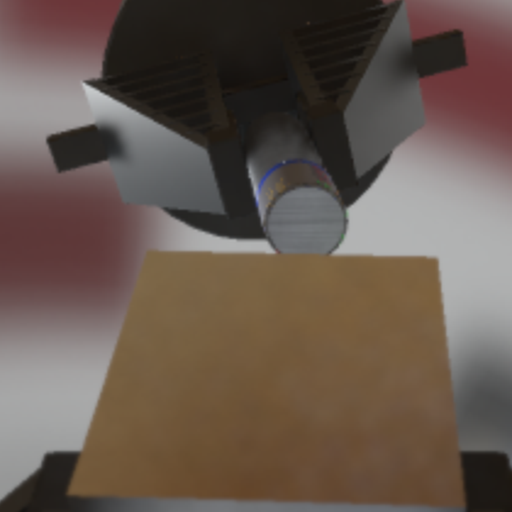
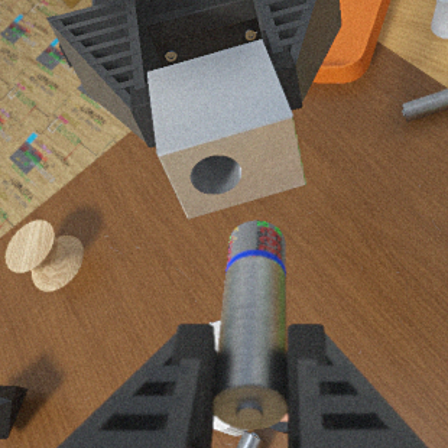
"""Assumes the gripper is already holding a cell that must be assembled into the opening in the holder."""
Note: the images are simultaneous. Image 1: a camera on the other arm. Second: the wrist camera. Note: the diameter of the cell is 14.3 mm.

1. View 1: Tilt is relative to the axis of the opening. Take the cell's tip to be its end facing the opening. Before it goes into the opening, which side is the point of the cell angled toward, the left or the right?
It's angled toward the right.
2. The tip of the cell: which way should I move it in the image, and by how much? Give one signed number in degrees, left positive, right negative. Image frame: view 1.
9°
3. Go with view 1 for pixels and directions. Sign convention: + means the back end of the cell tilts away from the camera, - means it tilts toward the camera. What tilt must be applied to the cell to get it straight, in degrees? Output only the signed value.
-14
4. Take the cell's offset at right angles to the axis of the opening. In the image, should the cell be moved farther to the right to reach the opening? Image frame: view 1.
No
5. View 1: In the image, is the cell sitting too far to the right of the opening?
Yes
